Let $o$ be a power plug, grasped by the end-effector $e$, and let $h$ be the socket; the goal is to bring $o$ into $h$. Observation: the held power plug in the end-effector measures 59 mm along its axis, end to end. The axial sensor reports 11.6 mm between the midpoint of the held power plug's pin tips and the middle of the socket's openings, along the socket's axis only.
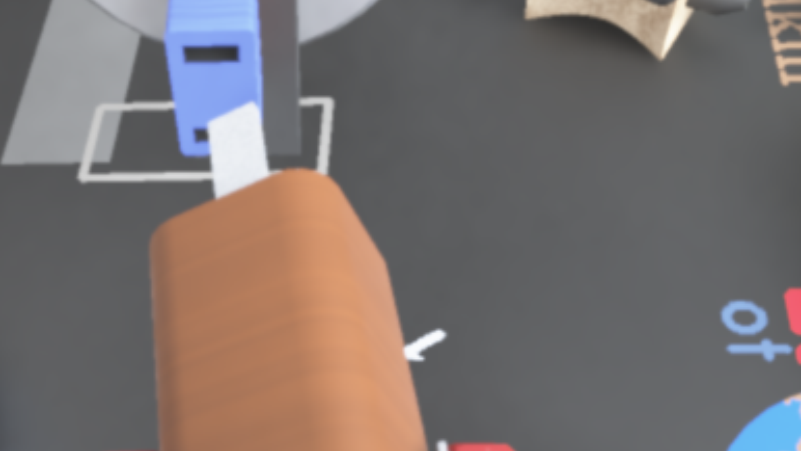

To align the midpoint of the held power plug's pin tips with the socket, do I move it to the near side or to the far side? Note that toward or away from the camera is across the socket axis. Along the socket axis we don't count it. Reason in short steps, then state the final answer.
Tip at (256, 148), socket at (215, 96)
Gap along the axis ≈ 11.6 mm
Pushed straight in, it lands at (256, 93)
Its miss has a component of 4.8 px to the near side
Scale that way ≈ 6.33 px/mm
Offset = 4.8 / 6.33 = 0.8 mm
=> far side

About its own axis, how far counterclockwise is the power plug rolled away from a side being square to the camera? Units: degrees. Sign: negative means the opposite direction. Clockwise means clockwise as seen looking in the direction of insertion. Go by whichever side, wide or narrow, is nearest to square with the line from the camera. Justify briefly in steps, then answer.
Across its tip, its midline runs from (234, 158) to (278, 138)
Square to the camera, that would run from (232, 151) to (280, 144)
So it's rolled about 21° counterclockwise
=> 21

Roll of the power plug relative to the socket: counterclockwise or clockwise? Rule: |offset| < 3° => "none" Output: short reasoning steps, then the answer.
Across its tip, its midline runs from (234, 158) to (278, 138)
Matched to the socket, that would run from (232, 150) to (280, 145)
So it's rolled about 24° counterclockwise
=> counterclockwise

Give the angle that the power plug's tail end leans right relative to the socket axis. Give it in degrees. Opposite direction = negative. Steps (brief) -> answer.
Tip at (256, 148)
30 mm back along its center line: (283, 335)
If it were straight, that would be at (256, 324)
The difference has a component of 27.8 px right
At about 9.02 px/mm, that's 27.8 / 9.02 = 3.1 mm
Its tail end leans asin(3.1 / 30) = 6° that way, so its tip points left
=> 6

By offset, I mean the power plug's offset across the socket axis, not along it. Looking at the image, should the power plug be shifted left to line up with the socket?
Yes

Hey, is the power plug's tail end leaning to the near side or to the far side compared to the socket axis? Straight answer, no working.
far side

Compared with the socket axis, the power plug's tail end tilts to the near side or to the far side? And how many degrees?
far side, 4°
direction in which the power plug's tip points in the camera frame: [-0.13, -0.84, 0.52]
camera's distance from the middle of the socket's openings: 13.4 cm
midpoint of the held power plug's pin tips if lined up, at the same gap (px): (213, 151)
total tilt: 7°
